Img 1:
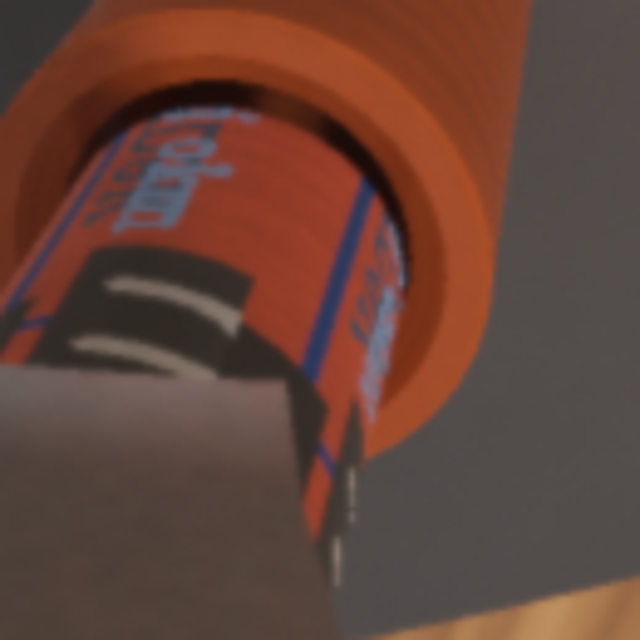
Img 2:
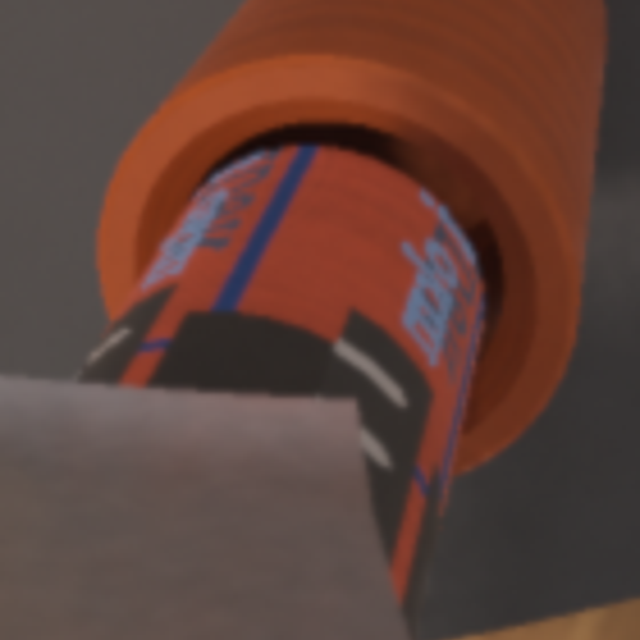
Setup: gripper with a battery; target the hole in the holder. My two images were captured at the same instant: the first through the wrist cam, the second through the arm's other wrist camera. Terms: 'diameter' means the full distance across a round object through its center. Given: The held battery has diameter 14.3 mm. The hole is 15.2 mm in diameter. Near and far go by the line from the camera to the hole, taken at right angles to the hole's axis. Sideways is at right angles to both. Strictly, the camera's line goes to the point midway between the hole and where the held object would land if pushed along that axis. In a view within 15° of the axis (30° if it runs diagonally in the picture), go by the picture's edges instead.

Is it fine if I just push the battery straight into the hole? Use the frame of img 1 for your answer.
Yes. It's lined up and straight, so slide it straight in.
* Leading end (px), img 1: [232, 264]
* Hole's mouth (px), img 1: [226, 262]
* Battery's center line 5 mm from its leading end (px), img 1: [208, 319]
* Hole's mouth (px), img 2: [331, 291]
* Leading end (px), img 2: [324, 292]
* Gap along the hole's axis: 0.2 mm
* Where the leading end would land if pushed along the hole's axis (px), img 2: [325, 290]
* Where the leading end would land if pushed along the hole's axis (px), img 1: [233, 262]
